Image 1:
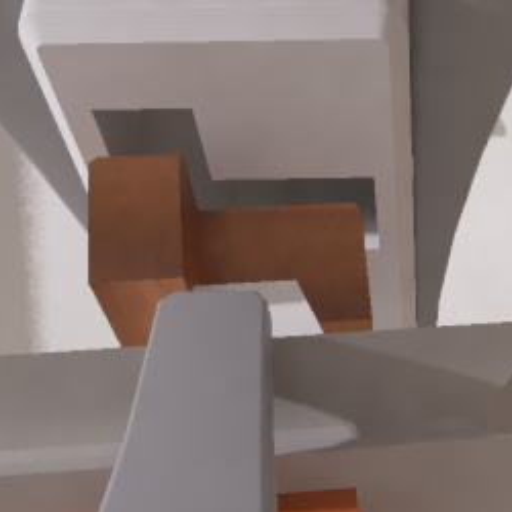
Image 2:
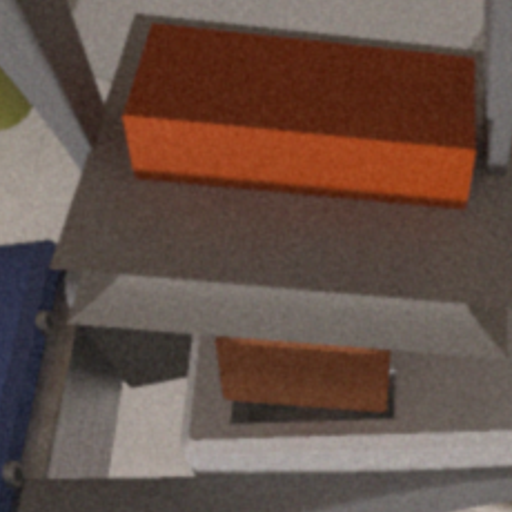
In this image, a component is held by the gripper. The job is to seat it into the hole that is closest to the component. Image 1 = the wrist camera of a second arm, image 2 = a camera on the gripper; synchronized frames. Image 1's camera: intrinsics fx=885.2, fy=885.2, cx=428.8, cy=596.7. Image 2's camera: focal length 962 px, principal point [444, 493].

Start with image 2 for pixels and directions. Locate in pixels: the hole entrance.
[315, 354]
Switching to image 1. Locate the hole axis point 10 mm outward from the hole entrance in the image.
[250, 283]
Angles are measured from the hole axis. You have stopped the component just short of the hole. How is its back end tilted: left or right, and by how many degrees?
Right, 7°
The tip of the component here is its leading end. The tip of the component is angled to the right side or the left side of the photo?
It is angled to the left side.
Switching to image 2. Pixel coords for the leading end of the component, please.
[312, 348]
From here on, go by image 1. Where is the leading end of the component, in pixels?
[244, 235]
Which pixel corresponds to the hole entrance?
[255, 216]
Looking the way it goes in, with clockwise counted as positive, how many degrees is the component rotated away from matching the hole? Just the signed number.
+3
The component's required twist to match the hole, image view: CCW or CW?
CCW
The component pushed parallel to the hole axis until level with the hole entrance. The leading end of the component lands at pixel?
[246, 215]
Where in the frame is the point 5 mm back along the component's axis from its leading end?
[246, 271]
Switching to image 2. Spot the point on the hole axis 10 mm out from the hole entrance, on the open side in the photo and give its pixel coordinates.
[308, 319]
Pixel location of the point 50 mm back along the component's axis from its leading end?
[308, 96]
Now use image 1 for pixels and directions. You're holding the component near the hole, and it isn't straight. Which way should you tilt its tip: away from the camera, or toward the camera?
away
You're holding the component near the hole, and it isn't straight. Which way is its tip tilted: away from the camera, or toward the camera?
toward
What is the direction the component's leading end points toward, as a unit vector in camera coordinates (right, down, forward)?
[-0.11, -0.96, 0.27]
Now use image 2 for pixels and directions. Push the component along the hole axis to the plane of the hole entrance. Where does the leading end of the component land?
[314, 358]
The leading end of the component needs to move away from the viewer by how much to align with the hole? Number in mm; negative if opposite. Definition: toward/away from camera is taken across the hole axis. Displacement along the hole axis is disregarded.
1.0
